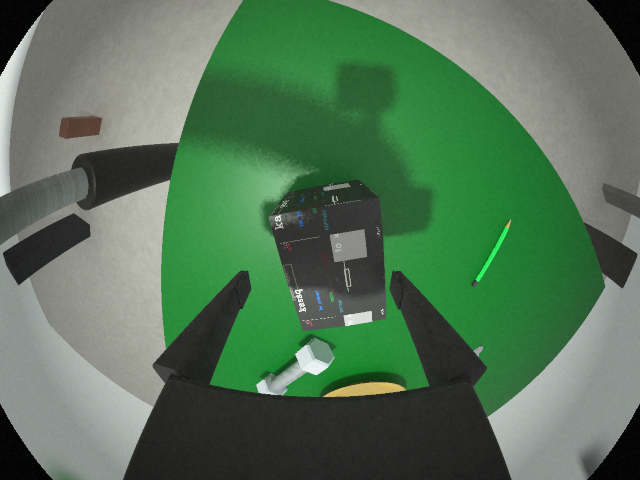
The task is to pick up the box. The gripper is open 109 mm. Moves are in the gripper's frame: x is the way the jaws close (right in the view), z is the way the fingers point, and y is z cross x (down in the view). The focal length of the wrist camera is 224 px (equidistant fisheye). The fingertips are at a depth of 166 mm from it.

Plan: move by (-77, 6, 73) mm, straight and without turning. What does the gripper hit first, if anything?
The box

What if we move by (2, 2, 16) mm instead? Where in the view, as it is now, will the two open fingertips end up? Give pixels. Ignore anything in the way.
(257, 271) and (387, 271)

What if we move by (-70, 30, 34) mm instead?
(202, 282) and (304, 287)

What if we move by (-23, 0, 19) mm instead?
(231, 266) and (357, 268)

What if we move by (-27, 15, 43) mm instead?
(238, 268) and (349, 269)
